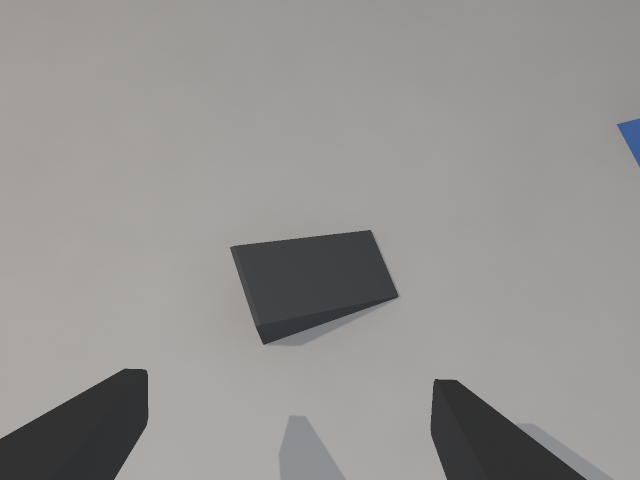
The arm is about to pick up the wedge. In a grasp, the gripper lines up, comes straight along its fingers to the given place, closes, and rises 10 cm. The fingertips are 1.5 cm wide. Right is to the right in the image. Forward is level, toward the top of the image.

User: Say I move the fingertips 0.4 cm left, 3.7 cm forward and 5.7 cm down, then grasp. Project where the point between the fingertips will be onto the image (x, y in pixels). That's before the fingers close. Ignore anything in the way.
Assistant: [286, 311]

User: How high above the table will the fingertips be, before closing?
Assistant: 3.2 cm

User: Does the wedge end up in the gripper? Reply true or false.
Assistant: false

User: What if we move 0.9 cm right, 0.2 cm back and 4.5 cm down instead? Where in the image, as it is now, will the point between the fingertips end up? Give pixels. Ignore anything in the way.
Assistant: [322, 418]
